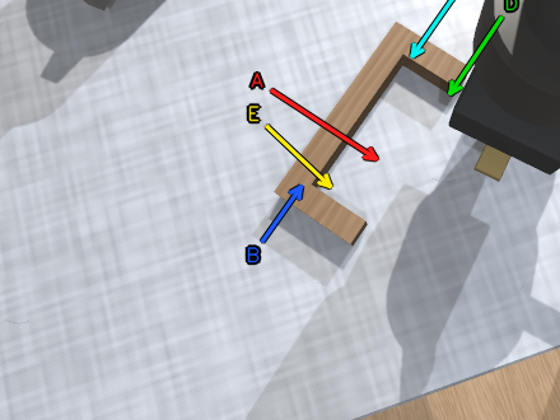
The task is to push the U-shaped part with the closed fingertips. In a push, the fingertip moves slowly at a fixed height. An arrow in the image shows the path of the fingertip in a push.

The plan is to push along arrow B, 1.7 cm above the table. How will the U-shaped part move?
It slides along with almost no turn.
